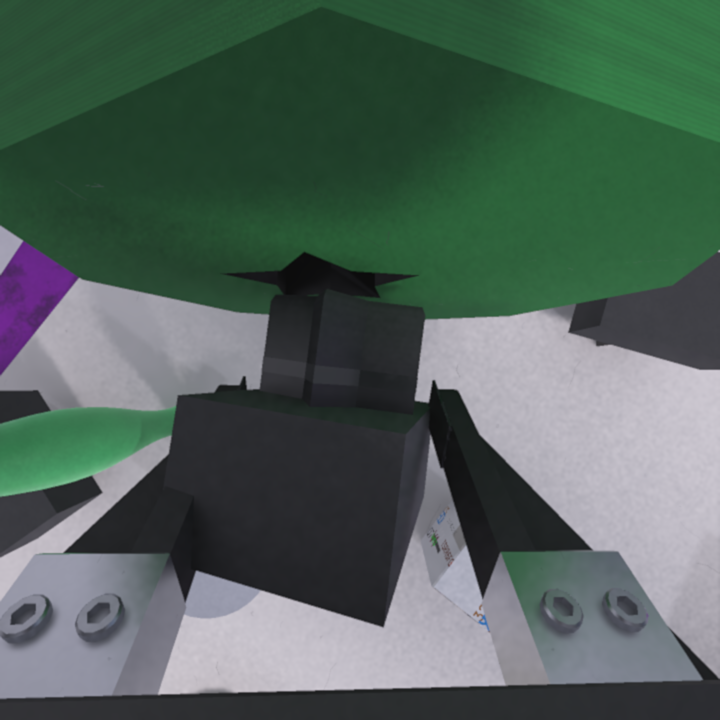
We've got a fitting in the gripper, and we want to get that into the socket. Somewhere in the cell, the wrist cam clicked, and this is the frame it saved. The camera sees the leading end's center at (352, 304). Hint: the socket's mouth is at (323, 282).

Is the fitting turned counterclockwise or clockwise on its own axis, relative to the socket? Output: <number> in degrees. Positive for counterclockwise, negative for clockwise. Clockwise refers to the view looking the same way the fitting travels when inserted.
+12
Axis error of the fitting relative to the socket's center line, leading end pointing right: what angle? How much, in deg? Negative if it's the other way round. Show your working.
Leading end at (352, 304)
30 mm back along its center line: (334, 442)
If it were straight, that would be at (349, 444)
The difference has a component of 14.3 px left
At about 4.66 px/mm, that's 14.3 / 4.66 = 3.1 mm
Its back end leans asin(3.1 / 30) = 6° that way, so its leading end points right
Final answer: +6
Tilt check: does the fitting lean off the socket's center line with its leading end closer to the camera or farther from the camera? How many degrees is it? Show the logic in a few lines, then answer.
Leading end at (352, 304)
30 mm back along its center line: (334, 442)
If it were straight, that would be at (349, 444)
The difference has a component of 1.0 px farther from the camera
At about 0.83 px/mm, that's 1.0 / 0.83 = 1.2 mm
Its back end leans asin(1.2 / 30) = 2° that way, so its leading end points closer to the camera
Final answer: Closer, 2°
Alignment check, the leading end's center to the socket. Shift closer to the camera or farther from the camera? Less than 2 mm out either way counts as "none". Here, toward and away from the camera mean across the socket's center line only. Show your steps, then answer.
Leading end at (352, 304), socket at (323, 282)
Gap along the axis ≈ 4.8 mm
Pushed straight in, it lands at (352, 282)
Its miss has a component of 0.5 px closer to the camera
Scale that way ≈ 1.07 px/mm
Offset = 0.5 / 1.07 = 0.5 mm
Final answer: none
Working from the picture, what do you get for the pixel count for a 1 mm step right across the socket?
4.6
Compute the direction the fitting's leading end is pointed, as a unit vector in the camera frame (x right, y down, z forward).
[0.13, -0.99, 0.00]
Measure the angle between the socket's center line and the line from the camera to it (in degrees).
77°
